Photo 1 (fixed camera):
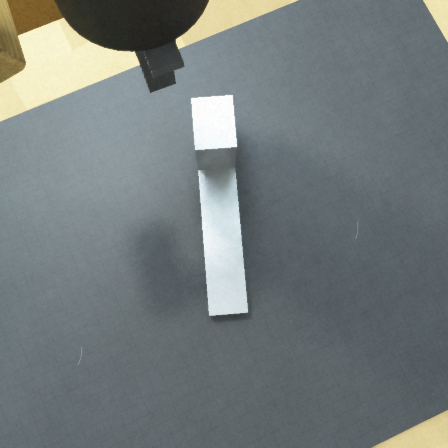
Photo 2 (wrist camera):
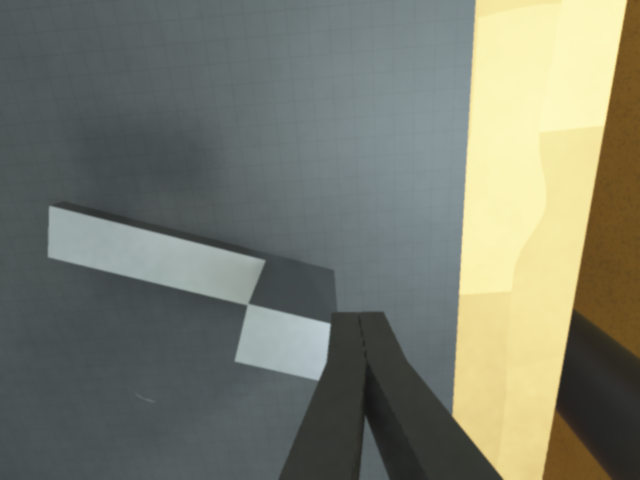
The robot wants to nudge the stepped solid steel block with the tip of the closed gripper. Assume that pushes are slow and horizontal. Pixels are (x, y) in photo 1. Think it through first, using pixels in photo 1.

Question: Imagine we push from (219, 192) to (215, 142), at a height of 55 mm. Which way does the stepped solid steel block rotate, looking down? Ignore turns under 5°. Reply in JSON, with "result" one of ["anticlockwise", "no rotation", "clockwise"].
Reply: Center of mass: (217, 174)
The line of the push goes through the center of mass.
That leaves almost no lever to turn it.
Answer: {"result": "no rotation"}
